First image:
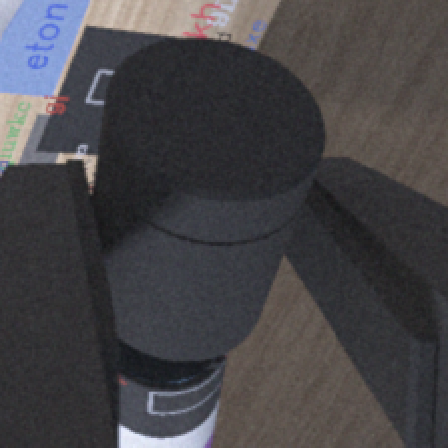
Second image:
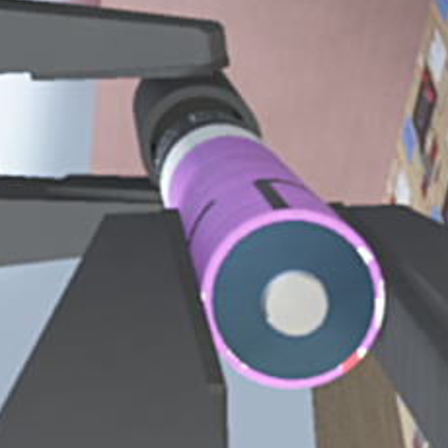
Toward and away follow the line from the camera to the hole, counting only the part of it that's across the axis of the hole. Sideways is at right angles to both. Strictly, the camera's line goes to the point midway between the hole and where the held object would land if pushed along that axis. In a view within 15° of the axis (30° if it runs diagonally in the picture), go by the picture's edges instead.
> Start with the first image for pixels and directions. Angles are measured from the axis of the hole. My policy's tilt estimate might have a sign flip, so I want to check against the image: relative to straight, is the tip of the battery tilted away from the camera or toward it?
The tip is tilted toward the camera.
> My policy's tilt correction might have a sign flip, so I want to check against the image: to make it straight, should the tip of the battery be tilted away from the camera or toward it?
The tip should be tilted away from the camera.
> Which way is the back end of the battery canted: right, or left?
It's canted right.
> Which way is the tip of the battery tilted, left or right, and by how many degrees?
Left, 5 degrees
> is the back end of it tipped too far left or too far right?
right
